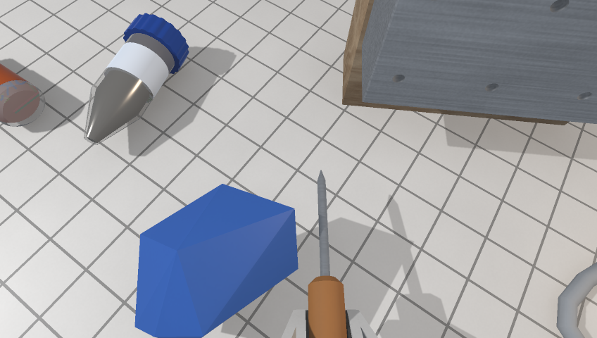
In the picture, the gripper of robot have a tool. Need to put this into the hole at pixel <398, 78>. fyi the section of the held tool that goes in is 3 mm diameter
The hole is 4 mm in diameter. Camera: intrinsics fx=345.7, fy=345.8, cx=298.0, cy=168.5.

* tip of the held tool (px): (321, 170)
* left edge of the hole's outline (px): (392, 78)
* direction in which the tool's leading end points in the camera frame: [0.00, -0.84, 0.55]
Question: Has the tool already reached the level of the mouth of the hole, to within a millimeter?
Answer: no
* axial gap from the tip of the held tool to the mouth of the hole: 23.5 mm
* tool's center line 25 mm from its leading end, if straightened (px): (317, 237)
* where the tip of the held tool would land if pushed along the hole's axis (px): (323, 117)
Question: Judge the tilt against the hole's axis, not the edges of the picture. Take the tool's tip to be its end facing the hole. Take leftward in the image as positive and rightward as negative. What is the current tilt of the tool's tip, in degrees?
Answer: 5°
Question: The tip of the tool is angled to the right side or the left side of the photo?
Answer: It is angled to the left side.
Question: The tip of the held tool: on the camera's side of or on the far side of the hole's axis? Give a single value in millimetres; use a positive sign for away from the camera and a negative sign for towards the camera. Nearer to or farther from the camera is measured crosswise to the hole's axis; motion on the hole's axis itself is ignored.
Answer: 20.6
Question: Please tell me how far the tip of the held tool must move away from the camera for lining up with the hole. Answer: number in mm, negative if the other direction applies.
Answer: -20.6
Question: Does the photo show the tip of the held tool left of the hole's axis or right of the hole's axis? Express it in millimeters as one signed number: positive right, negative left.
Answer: -26.5
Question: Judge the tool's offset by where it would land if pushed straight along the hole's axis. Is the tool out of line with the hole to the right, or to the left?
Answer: left
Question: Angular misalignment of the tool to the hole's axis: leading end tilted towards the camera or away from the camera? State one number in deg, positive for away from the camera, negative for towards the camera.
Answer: 5
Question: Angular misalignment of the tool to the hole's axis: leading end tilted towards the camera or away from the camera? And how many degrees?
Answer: 5° away
